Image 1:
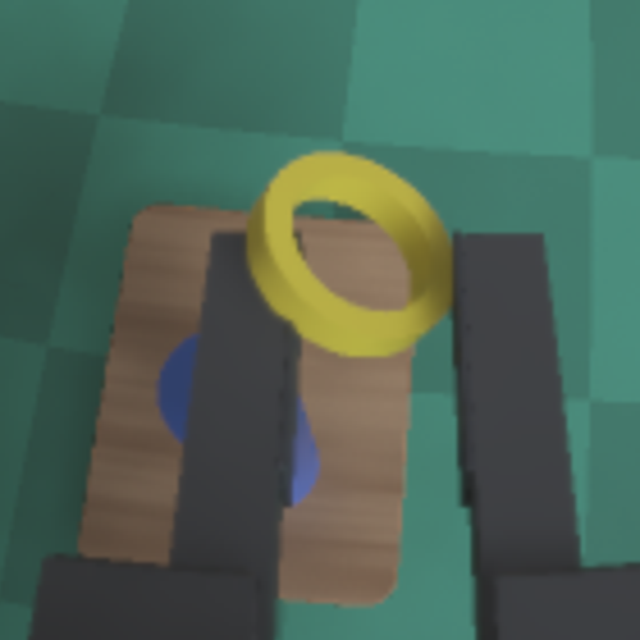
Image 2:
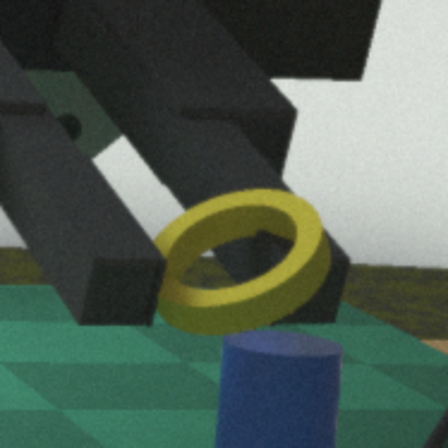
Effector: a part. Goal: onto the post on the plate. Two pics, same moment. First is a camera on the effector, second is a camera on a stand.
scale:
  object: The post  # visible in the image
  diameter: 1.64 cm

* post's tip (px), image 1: [226, 391]
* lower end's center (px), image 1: [342, 264]
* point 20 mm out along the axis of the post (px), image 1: [203, 350]
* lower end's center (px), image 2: [242, 276]
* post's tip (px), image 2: [283, 343]
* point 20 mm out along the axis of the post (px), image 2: [295, 195]
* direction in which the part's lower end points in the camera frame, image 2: [0.28, 0.86, 0.42]
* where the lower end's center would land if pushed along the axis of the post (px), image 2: [235, 365]
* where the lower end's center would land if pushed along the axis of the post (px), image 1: [344, 293]
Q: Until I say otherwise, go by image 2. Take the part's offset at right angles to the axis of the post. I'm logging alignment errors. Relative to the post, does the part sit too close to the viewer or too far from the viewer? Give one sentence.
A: It sits too close to the viewer.
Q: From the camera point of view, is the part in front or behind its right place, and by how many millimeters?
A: In front, 17.5 mm
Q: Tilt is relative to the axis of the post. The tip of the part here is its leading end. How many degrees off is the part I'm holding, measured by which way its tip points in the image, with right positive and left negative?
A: 19°
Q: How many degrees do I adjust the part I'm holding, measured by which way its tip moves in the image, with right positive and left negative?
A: -19°
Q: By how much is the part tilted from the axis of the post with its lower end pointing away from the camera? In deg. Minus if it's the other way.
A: 28
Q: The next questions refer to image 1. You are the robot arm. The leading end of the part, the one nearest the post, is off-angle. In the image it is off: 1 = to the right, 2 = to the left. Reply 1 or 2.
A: 2
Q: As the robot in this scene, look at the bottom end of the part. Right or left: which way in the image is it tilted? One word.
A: left
